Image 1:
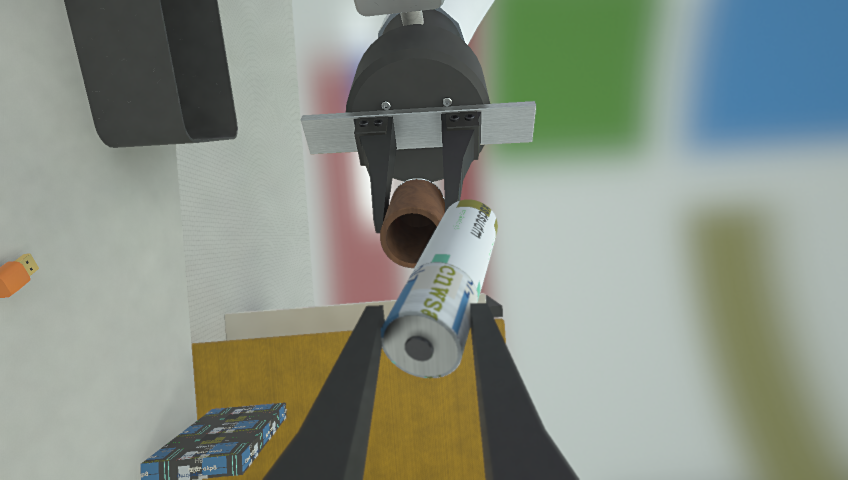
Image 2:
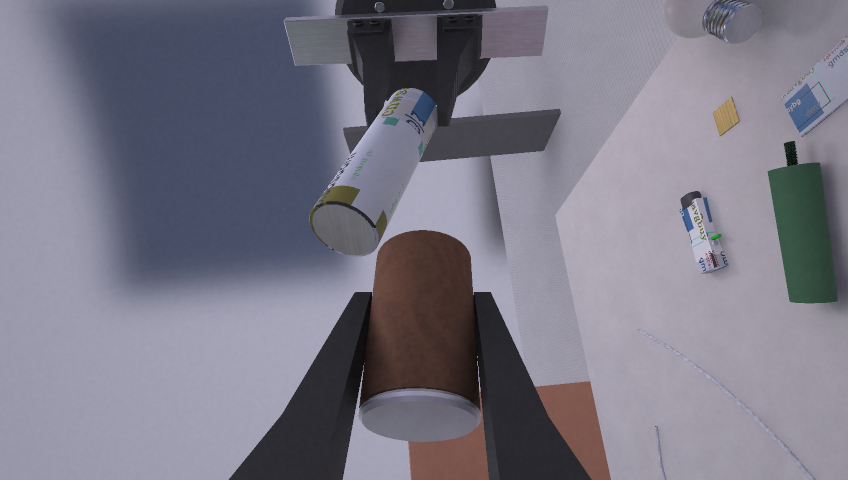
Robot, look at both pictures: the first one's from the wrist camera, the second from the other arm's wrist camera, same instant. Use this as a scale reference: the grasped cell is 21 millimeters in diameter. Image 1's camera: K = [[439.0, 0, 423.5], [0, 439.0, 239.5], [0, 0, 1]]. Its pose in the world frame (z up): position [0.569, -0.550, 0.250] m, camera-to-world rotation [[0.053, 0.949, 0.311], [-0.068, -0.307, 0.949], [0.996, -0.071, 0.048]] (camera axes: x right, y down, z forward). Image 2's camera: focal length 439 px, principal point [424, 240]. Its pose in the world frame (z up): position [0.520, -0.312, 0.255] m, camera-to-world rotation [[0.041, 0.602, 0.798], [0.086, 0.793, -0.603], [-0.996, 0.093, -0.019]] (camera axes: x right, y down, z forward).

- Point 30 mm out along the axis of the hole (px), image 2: [425, 189]
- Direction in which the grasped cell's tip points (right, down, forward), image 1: [0.27, -0.46, 0.85]
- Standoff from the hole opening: 5.3 mm
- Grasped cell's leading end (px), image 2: [343, 231]
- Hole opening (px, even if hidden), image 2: [423, 260]

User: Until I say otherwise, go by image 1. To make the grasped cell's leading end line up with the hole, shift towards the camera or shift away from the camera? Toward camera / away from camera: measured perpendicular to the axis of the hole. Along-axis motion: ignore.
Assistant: Away

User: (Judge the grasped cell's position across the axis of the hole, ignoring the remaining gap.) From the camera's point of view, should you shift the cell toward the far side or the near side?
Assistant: The far side
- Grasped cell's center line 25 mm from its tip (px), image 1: [456, 256]

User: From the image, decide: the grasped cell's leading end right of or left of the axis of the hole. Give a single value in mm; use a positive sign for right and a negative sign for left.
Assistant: 22.3

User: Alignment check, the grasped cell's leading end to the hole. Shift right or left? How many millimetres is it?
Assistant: Left, 22.3 mm

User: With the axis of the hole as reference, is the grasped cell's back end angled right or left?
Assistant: Left

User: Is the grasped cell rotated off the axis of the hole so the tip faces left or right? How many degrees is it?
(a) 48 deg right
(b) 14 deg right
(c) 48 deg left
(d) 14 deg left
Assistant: b
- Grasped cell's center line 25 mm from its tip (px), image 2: [373, 179]
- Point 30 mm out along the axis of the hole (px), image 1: [408, 272]
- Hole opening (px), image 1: [413, 238]
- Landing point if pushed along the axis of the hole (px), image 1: [469, 219]
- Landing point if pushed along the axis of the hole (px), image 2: [340, 245]
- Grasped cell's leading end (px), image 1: [470, 224]

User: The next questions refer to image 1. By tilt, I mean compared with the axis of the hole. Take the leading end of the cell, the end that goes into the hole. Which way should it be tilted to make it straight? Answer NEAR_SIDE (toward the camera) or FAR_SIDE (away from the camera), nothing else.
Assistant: FAR_SIDE

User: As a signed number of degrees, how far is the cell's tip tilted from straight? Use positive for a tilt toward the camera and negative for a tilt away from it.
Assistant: +5°
